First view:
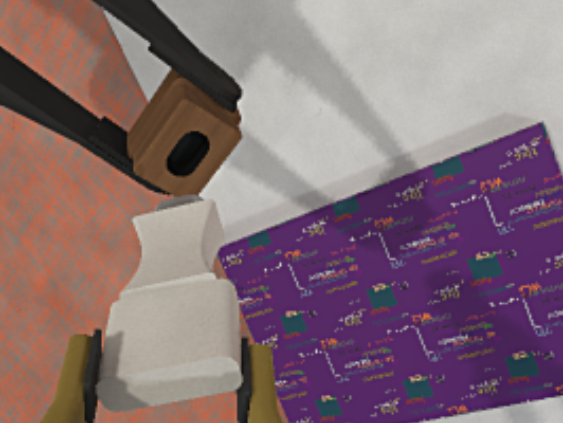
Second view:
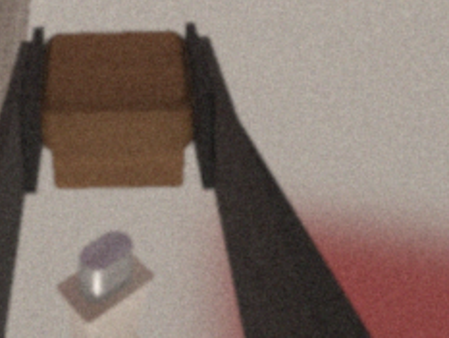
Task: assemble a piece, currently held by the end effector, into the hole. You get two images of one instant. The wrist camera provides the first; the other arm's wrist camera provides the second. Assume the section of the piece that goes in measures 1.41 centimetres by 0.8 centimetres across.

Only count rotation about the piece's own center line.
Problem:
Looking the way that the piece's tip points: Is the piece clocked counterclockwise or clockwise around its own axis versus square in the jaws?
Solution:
Counterclockwise
